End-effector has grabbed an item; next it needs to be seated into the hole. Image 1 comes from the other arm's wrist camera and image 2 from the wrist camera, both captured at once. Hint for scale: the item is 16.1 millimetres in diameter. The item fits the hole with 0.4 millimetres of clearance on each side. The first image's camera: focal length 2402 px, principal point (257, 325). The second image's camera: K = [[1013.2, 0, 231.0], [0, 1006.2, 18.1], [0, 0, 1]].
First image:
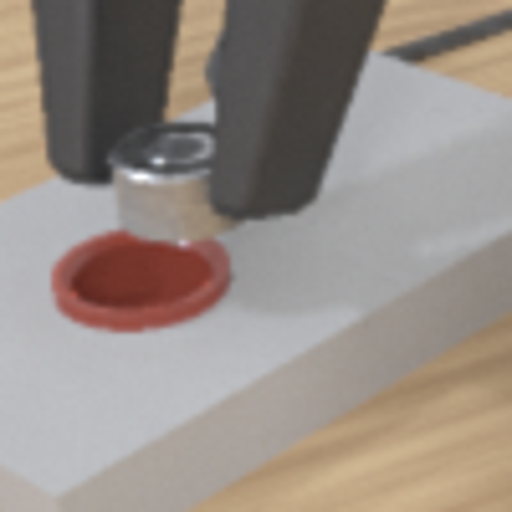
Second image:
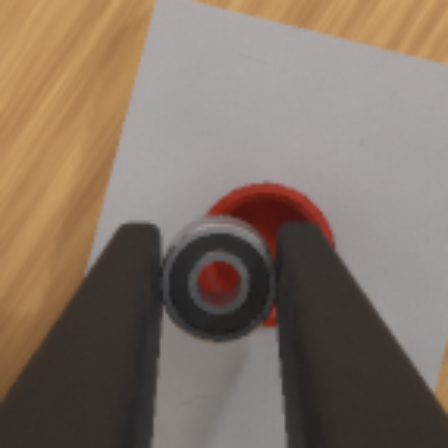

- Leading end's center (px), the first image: (186, 209)
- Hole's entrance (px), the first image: (140, 268)
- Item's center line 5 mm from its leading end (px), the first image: (182, 171)
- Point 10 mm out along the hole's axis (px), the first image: (131, 194)
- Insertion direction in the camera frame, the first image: [0.08, 0.85, 0.51]
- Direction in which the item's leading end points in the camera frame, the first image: [0.08, 0.87, 0.49]
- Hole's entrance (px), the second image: (265, 255)
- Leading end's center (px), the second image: (218, 271)
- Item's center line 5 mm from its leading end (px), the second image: (218, 279)
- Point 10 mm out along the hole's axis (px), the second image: (268, 266)
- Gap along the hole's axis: 9 mm
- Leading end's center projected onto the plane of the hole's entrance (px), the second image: (218, 260)
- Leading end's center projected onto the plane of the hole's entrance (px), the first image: (194, 277)
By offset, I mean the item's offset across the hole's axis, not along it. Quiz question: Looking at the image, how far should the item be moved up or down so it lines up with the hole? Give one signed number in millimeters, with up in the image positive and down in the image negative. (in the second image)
+1 mm
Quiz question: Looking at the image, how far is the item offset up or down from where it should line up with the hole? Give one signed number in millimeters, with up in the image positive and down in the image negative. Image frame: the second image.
-1 mm
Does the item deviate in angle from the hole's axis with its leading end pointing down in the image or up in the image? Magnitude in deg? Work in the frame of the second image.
1.3 degrees up
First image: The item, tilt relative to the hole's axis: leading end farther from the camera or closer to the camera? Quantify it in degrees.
1.4 degrees closer
